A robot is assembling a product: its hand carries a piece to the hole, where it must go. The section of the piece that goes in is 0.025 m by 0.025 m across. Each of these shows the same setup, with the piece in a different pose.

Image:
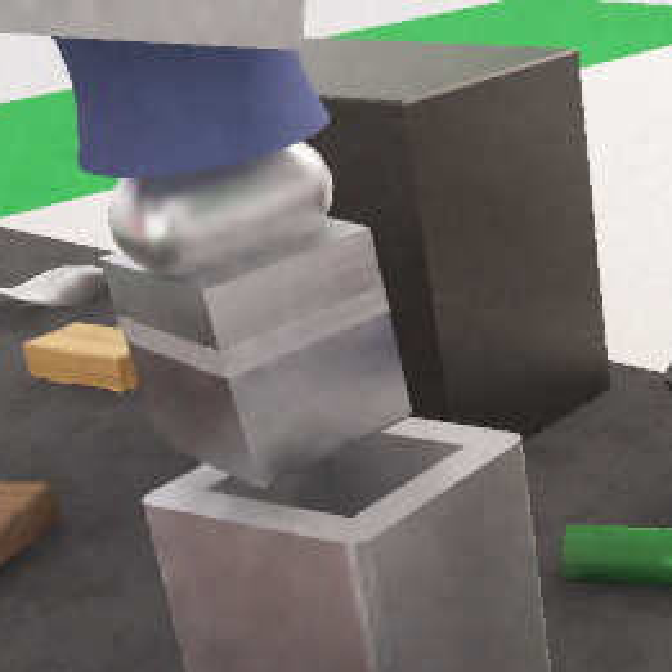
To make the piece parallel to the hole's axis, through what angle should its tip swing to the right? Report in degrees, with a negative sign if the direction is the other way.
-3.6
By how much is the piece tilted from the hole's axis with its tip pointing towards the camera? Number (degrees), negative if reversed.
-2.6
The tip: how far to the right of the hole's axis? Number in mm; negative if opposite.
-5.8
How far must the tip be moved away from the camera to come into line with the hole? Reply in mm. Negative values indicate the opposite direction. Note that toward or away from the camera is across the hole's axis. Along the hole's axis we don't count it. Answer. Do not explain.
-5.3
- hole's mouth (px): (337, 467)
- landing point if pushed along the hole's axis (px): (292, 460)

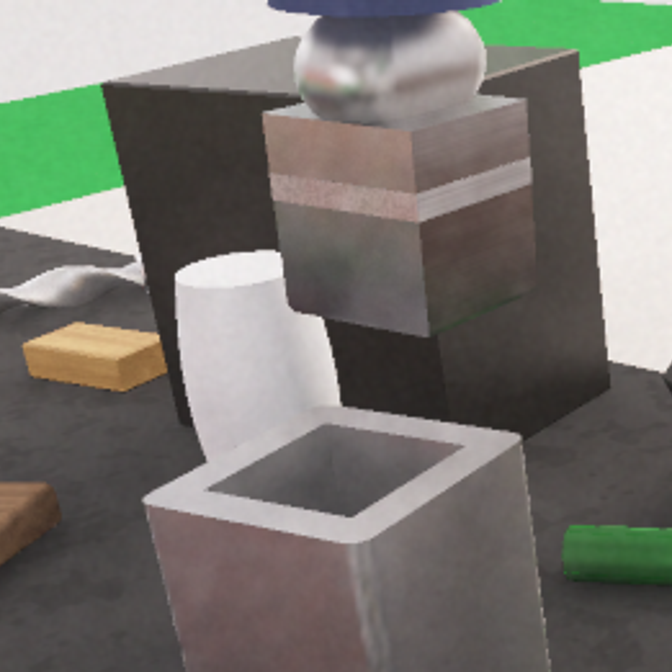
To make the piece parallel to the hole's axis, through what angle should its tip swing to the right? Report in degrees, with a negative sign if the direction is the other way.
3.1
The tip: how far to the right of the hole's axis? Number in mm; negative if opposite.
14.4
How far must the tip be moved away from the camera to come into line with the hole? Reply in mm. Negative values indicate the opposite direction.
-16.3
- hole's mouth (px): (337, 467)
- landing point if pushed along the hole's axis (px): (432, 412)

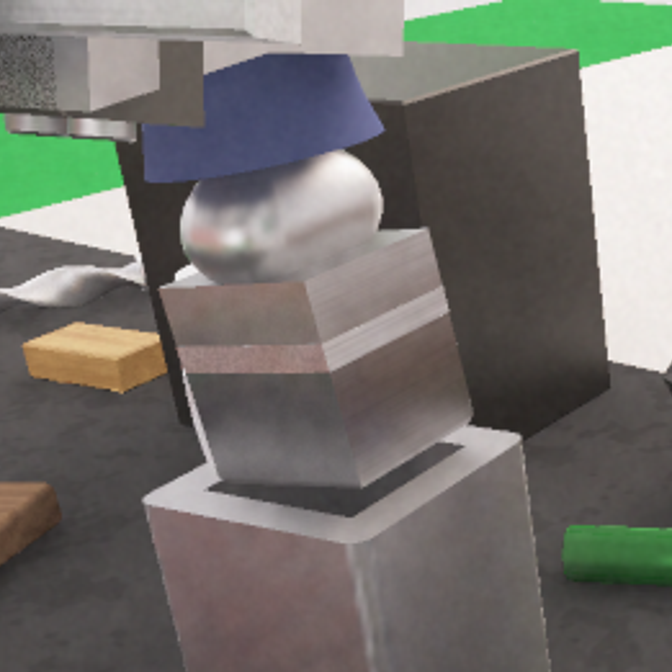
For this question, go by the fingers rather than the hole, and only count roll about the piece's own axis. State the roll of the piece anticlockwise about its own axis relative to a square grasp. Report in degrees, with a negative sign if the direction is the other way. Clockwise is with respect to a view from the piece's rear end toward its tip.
0.0
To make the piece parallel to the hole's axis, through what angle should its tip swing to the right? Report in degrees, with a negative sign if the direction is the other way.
-5.1
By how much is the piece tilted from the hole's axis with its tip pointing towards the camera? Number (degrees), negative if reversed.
5.0
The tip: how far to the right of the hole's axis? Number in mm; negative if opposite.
2.1
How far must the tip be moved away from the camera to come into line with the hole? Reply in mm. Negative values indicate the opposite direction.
-0.5
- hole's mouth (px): (337, 467)
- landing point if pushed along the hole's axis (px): (352, 463)

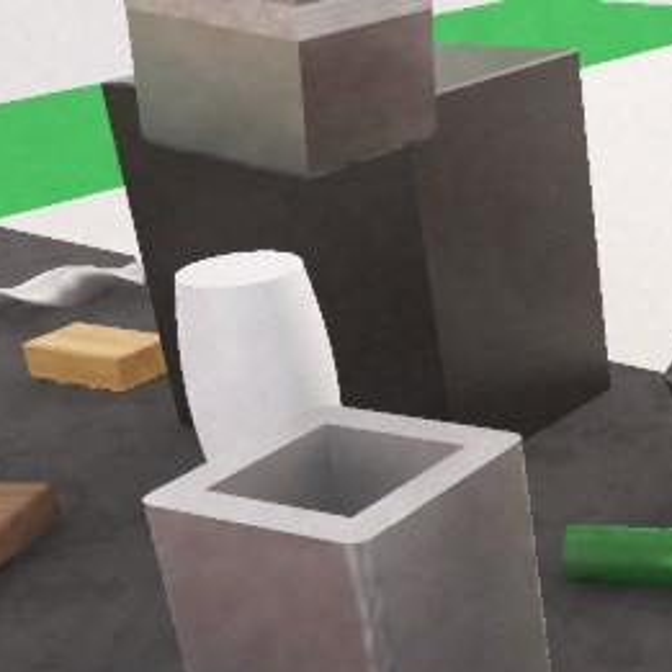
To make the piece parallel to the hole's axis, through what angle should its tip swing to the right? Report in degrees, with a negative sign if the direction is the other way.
5.6
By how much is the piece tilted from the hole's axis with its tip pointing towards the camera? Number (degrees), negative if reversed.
-4.7
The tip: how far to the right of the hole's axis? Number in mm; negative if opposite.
2.0
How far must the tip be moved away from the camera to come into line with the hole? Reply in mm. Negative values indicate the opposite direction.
1.5
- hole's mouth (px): (337, 467)
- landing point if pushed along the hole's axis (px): (353, 469)

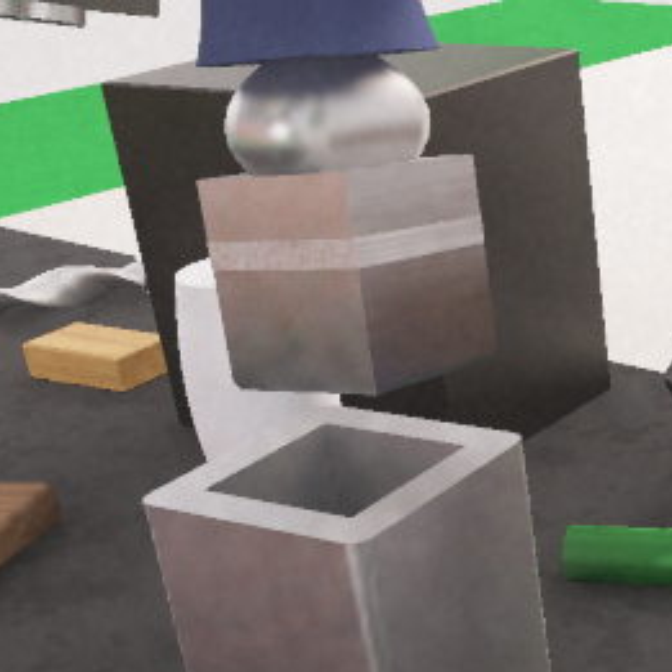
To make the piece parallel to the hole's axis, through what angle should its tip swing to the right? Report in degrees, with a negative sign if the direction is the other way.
1.1
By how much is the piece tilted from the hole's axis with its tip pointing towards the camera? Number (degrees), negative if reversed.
9.7
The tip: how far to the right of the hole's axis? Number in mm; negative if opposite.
6.4
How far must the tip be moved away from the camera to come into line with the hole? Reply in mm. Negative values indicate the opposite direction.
-1.4
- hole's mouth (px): (337, 467)
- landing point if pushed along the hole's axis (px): (383, 456)

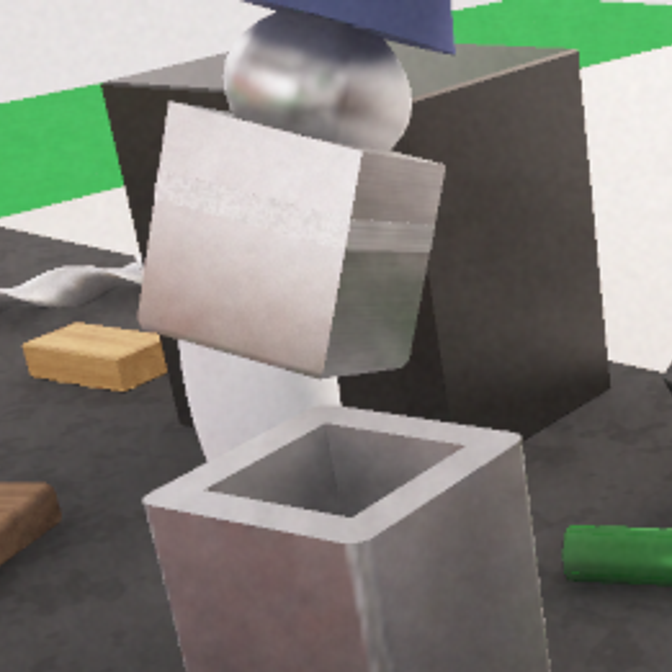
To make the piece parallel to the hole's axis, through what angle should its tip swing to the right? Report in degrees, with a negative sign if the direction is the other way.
19.9
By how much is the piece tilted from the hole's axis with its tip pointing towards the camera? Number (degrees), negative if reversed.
8.1
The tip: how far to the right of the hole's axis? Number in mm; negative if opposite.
-4.7
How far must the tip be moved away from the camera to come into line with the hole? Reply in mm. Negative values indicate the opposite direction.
5.2
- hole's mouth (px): (337, 467)
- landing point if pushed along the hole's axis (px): (305, 487)

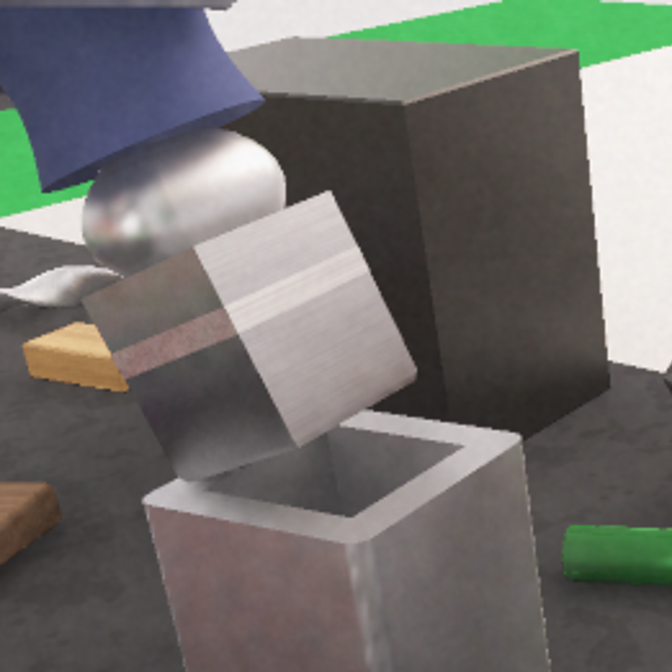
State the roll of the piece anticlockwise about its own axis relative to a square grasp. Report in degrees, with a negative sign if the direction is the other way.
0.0
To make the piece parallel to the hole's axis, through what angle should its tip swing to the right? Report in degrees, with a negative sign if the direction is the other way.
-16.2
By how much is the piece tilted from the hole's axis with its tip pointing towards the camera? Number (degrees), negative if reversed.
14.4
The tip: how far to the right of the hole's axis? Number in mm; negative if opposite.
-3.6
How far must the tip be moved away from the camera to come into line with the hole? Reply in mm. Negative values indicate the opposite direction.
-2.9
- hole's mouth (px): (337, 467)
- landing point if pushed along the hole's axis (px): (309, 463)
